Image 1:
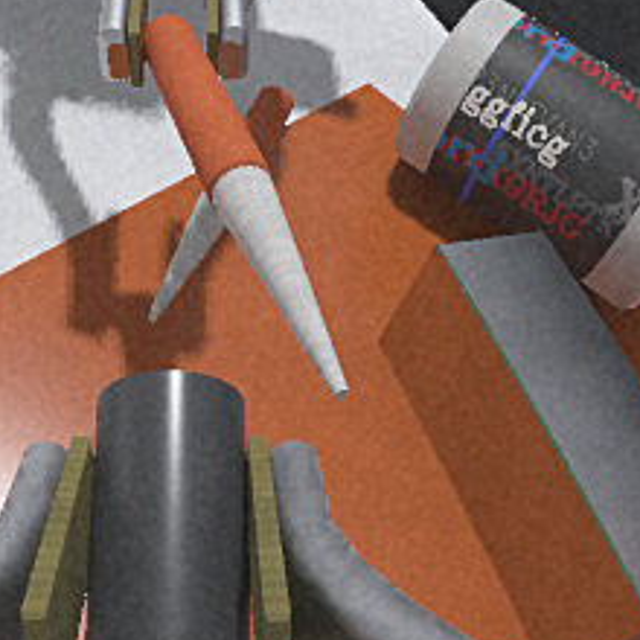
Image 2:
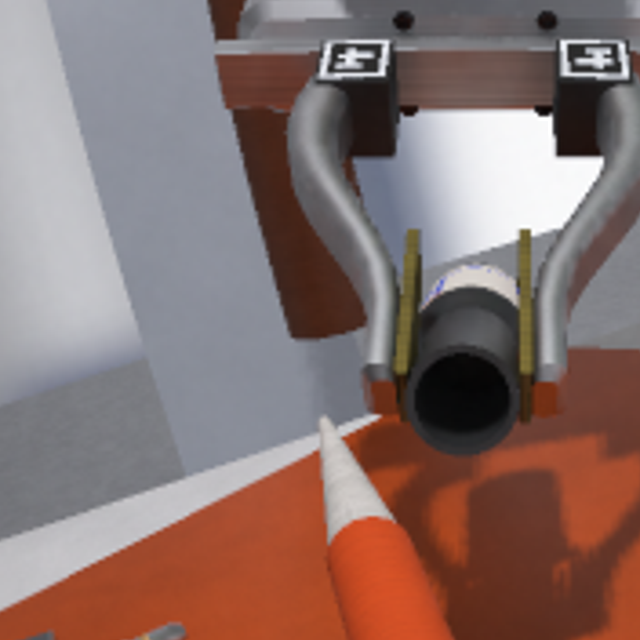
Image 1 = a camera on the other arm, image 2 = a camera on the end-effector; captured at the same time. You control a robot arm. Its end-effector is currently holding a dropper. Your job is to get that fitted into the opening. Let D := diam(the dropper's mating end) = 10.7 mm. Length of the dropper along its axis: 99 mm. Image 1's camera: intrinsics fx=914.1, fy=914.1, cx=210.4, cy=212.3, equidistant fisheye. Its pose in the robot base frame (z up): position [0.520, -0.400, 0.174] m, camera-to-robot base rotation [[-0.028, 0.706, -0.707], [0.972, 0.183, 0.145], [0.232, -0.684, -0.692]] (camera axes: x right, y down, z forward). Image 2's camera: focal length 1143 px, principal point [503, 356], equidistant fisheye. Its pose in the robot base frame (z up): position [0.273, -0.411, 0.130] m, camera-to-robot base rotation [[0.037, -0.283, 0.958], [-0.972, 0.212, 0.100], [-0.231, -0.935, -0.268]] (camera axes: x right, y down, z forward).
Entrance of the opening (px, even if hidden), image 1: [171, 405]
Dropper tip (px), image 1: [341, 394]
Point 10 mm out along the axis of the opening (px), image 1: [172, 340]
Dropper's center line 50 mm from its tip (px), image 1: [233, 173]
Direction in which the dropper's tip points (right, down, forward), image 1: [0.28, 0.63, -0.72]
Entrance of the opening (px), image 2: [462, 400]
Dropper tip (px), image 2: [324, 422]
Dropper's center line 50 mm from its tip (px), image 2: [375, 571]
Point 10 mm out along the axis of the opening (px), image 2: [460, 414]
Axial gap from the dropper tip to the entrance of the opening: 3.0 mm
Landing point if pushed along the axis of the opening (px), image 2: [327, 418]
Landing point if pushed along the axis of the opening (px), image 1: [343, 413]
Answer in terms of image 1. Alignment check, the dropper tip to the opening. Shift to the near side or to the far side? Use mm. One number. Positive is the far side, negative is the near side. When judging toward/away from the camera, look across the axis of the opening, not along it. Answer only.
-4.6
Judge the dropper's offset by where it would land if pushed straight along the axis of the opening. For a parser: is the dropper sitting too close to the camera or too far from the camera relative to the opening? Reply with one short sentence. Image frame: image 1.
It is too far from the camera.
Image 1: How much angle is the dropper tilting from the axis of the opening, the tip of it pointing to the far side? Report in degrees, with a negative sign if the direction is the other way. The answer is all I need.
-9
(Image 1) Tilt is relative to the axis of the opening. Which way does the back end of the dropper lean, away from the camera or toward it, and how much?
Away from the camera, 9 degrees.
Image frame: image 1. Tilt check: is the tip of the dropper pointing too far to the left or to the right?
right
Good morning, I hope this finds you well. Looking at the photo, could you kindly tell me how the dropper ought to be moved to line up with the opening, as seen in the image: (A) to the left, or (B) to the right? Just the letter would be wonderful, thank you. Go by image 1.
A
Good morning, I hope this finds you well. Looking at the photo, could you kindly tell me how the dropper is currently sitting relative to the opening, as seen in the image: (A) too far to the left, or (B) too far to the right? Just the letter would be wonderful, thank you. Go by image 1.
B
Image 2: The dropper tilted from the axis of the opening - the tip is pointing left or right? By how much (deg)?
Left, 16°
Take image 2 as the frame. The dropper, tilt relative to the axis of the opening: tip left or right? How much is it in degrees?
Left, 16°
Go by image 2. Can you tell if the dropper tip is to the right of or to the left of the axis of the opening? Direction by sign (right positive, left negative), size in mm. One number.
-23.1
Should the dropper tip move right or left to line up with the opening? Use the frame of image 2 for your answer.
Right
